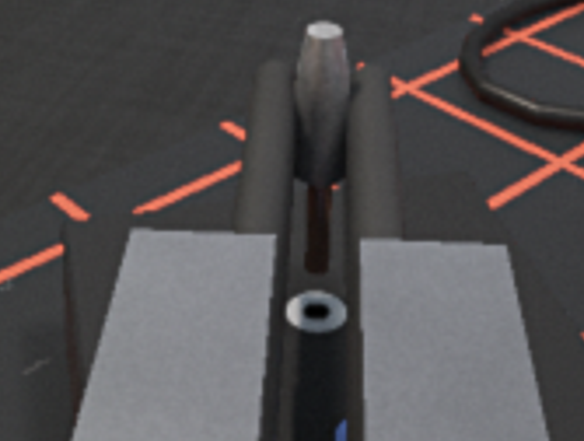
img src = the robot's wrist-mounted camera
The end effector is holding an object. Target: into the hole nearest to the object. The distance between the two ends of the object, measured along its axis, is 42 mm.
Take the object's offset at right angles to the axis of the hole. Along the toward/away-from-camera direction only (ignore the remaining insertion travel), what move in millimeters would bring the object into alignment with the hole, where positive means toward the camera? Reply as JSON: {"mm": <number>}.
{"mm": 2}
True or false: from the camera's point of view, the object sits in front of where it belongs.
False
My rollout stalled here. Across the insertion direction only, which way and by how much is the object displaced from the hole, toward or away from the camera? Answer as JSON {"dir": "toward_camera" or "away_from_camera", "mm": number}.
{"dir": "away_from_camera", "mm": 2}
